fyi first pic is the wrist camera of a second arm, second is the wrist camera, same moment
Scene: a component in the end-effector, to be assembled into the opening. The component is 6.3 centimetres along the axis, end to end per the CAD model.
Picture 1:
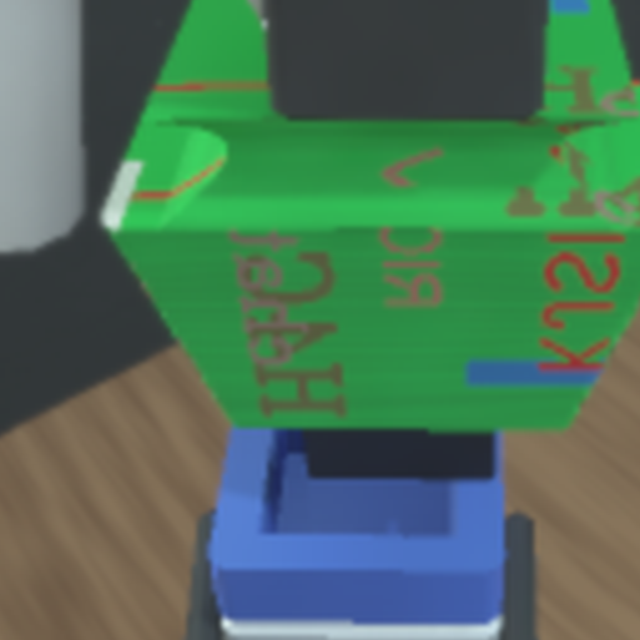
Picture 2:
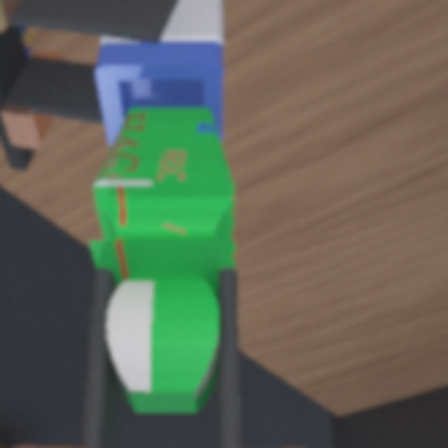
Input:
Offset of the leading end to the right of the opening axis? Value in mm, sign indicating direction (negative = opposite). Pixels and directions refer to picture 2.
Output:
+2.8

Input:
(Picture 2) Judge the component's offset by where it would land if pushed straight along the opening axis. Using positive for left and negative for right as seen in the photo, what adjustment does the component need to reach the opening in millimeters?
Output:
+2.8 mm

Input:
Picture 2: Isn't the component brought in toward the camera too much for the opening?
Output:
No

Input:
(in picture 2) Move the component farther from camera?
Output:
No

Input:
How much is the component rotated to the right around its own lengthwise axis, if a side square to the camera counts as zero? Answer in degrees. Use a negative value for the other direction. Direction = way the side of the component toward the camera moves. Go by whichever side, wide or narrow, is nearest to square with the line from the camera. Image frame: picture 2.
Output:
-4

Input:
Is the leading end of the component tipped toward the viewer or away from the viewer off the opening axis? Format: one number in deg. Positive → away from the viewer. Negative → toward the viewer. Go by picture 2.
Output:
0

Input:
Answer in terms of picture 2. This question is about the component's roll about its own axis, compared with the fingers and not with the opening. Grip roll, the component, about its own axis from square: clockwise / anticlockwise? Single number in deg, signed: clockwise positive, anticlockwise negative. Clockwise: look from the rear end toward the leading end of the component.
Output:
0

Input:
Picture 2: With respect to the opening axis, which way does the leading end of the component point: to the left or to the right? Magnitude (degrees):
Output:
0°

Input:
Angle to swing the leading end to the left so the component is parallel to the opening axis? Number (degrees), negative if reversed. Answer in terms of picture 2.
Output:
0
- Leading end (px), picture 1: (403, 420)
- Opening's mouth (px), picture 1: (362, 465)
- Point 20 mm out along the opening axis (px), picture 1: (353, 298)
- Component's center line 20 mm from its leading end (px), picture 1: (400, 247)
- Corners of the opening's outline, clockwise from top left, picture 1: (281, 406), (452, 407), (452, 531), (263, 530)
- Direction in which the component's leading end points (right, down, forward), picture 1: [-0.01, 0.71, 0.70]
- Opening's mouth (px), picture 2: (162, 108)
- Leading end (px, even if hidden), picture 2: (173, 132)
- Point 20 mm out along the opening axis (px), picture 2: (158, 179)
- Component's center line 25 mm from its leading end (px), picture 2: (169, 224)
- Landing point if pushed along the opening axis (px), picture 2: (173, 120)
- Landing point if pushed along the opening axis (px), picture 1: (404, 448)
